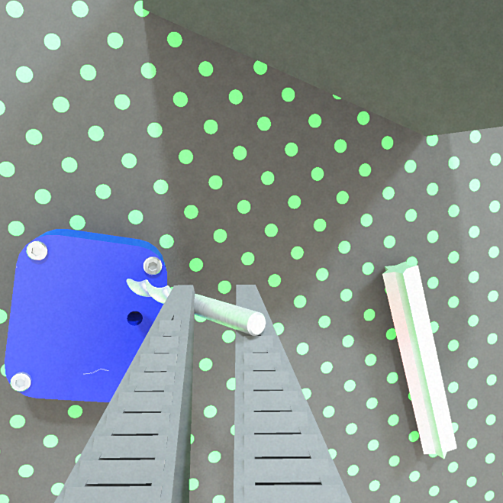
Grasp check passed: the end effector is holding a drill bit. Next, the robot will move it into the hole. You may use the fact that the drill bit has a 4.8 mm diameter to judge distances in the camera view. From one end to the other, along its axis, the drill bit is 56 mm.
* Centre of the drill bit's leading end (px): (132, 284)
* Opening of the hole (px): (134, 318)
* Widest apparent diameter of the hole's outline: 16 px
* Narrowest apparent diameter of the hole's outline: 15 px
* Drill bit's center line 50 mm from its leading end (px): (240, 318)
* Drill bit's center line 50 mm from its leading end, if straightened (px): (126, 346)
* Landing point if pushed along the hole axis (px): (133, 275)

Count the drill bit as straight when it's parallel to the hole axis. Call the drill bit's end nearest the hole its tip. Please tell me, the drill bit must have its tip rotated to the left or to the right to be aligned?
To the right.

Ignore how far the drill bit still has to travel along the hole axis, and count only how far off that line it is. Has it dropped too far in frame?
No

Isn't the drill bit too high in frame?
Yes

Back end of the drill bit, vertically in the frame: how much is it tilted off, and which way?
2°, up
